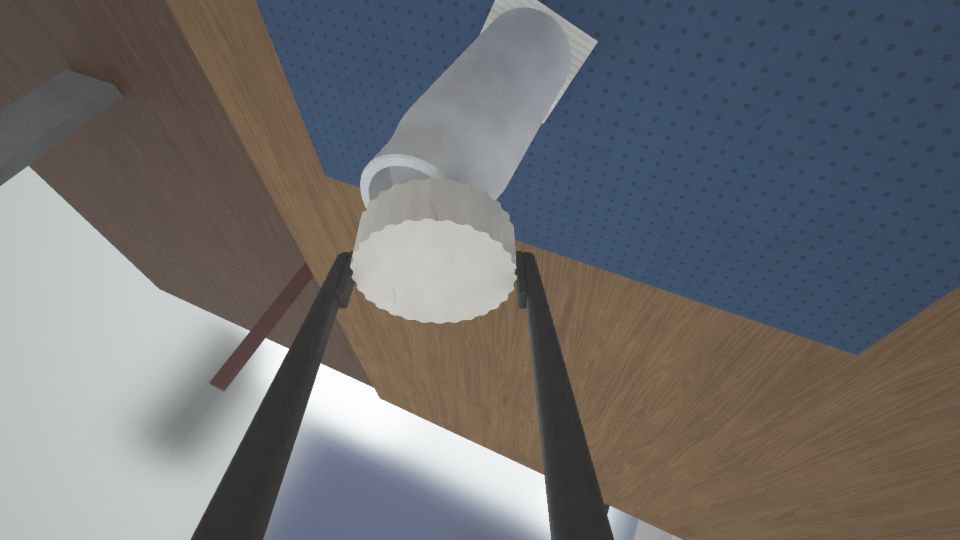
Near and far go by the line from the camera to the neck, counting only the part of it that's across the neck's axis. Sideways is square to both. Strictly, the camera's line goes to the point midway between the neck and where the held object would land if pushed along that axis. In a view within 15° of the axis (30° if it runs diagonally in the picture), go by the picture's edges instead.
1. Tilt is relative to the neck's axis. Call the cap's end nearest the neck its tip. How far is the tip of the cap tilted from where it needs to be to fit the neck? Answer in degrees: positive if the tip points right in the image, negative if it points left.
-20°
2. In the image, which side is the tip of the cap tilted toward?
Left
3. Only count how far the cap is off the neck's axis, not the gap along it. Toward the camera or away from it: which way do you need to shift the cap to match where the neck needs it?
Away
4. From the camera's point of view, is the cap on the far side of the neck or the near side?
The near side
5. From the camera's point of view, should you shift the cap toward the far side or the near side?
The far side
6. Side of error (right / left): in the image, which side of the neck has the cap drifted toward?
Right
